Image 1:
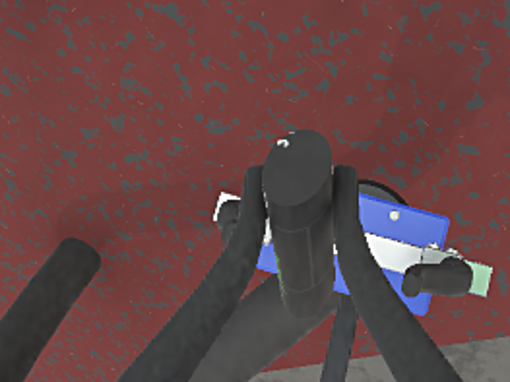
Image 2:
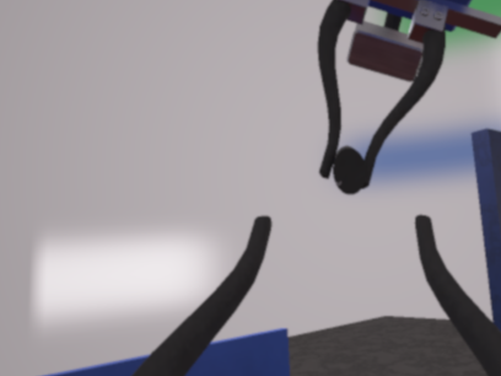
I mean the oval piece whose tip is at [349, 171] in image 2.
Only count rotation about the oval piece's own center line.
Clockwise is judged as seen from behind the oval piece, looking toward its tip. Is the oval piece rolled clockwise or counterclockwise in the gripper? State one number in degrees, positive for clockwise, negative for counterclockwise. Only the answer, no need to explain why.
20
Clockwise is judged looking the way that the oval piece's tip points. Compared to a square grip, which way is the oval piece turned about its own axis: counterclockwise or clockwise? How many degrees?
20° clockwise
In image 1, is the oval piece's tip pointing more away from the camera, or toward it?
away
